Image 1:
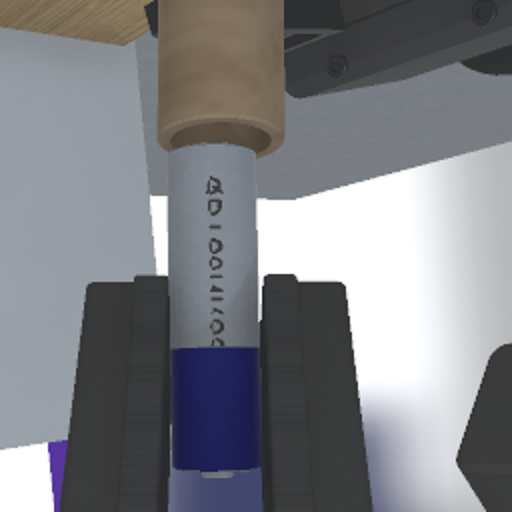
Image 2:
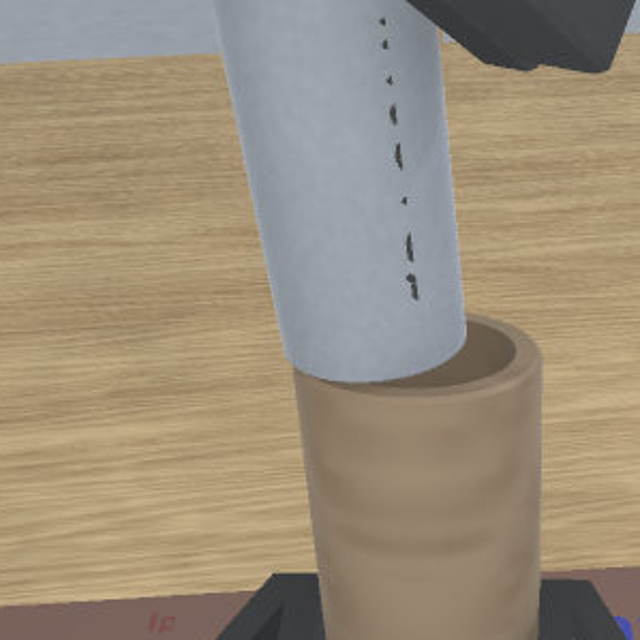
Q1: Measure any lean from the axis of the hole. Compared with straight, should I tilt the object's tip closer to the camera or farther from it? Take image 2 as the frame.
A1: Closer to the camera.
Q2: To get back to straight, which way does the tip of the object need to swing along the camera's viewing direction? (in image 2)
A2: Toward the camera
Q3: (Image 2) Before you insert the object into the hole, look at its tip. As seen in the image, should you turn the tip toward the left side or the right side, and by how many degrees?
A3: The left side, 4 degrees
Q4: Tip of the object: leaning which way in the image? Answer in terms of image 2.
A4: Right
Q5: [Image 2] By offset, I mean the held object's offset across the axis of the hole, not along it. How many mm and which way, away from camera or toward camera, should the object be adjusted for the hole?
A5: 0.6 mm away from the camera.
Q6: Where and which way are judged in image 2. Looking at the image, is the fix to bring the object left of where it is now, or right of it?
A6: The fix is to bring it right.
